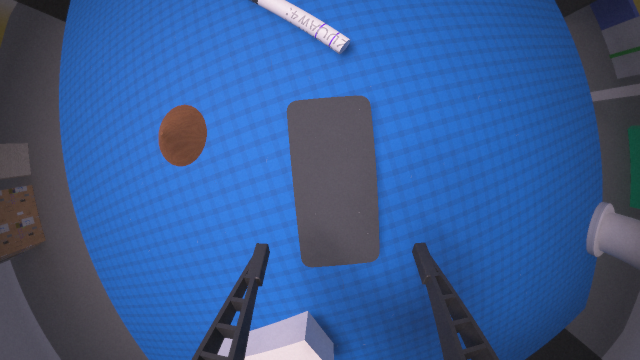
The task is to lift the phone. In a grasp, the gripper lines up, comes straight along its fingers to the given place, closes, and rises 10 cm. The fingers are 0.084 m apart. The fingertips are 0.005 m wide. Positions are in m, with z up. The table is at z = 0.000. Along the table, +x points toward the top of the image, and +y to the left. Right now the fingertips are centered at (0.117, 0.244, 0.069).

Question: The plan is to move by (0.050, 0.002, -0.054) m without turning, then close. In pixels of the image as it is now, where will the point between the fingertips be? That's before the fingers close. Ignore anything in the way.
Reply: (336, 158)

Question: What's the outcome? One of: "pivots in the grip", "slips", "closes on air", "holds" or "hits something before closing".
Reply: closes on air
